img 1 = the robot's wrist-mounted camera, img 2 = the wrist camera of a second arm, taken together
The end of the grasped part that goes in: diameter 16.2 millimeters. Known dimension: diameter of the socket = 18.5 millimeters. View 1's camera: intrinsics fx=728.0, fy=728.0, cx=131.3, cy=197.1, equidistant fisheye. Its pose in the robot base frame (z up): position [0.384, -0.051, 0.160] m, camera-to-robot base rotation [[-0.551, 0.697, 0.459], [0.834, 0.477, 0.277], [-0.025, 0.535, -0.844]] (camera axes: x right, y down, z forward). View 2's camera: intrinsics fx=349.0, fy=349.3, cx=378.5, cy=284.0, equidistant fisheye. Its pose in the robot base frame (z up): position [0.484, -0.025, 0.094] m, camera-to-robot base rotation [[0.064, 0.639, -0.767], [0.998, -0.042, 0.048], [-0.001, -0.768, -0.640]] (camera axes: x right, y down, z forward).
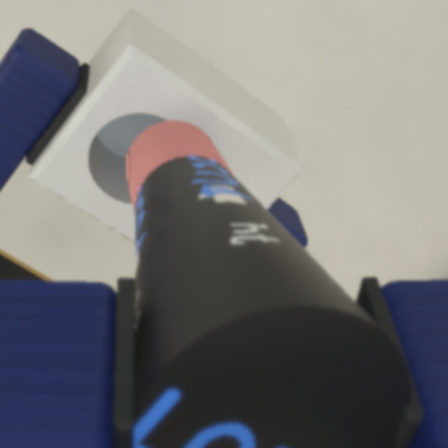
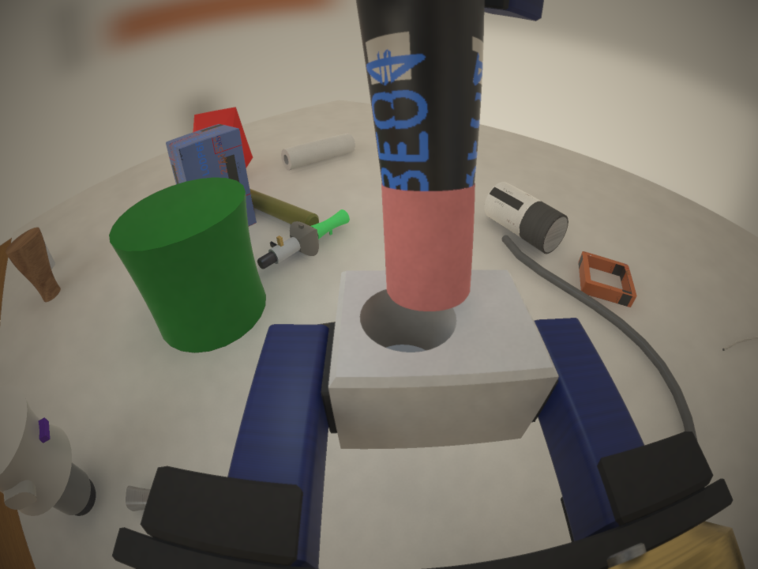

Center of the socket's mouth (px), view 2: (408, 315)
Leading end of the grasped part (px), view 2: (428, 290)
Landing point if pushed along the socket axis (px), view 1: (171, 156)
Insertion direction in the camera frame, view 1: [0.00, -0.51, 0.86]
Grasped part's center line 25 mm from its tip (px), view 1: (193, 217)
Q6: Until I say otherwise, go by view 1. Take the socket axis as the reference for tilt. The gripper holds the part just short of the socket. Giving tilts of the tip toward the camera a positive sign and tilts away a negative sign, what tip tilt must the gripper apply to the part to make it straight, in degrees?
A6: +10°
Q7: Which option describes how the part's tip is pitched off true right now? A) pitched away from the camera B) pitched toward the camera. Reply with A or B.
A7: A
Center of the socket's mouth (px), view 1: (139, 160)
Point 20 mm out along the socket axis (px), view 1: (140, 220)
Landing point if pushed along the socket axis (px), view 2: (427, 302)
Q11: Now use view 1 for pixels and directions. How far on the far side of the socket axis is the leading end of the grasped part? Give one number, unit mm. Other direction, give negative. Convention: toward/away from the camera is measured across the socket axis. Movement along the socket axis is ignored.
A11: -0.4
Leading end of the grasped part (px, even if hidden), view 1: (171, 164)
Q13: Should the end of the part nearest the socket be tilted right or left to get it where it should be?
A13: right
